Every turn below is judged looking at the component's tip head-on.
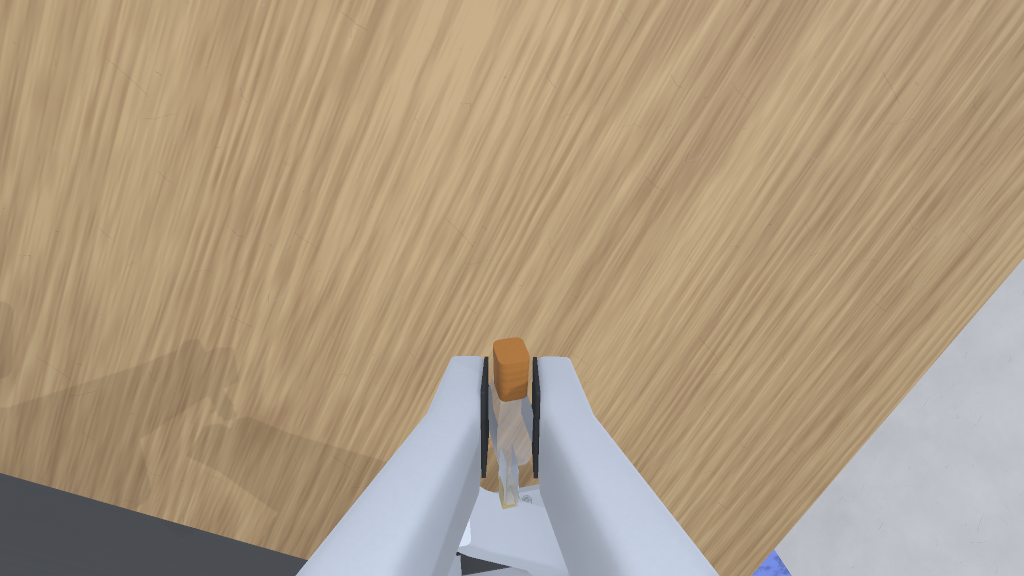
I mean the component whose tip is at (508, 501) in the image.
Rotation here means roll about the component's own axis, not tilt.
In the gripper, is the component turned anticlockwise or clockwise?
Clockwise
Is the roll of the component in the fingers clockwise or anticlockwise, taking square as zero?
Clockwise
